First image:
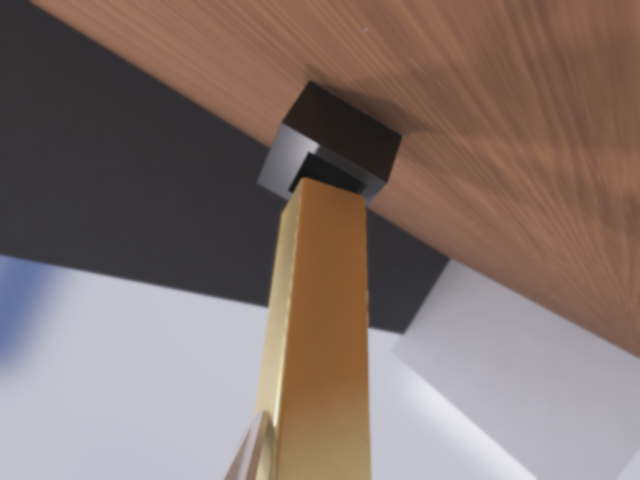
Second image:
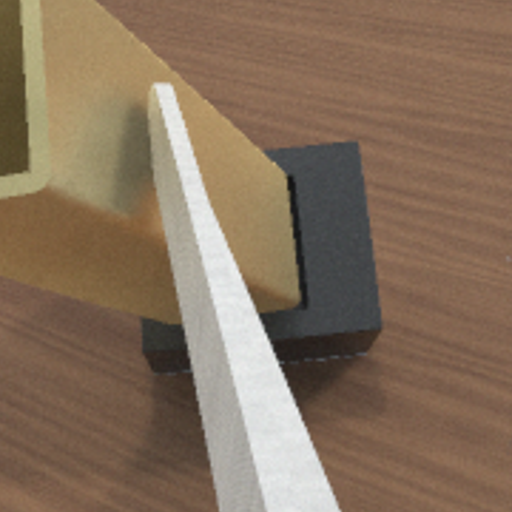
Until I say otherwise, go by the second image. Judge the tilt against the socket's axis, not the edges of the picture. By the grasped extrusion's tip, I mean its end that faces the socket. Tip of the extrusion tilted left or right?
Right

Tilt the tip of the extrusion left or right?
Left

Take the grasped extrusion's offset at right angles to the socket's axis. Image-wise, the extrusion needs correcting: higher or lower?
Higher

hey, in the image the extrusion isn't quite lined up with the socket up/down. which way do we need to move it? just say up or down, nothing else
up

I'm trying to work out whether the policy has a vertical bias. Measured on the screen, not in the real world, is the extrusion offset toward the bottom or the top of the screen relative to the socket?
Bottom

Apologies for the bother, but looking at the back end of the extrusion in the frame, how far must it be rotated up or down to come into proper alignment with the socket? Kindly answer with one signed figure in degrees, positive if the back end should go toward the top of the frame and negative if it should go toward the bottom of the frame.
+4°

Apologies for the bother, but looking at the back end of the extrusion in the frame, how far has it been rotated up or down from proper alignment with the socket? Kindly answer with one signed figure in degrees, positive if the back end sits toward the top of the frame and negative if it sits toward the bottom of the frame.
-4°

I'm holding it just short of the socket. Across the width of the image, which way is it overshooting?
To the left.
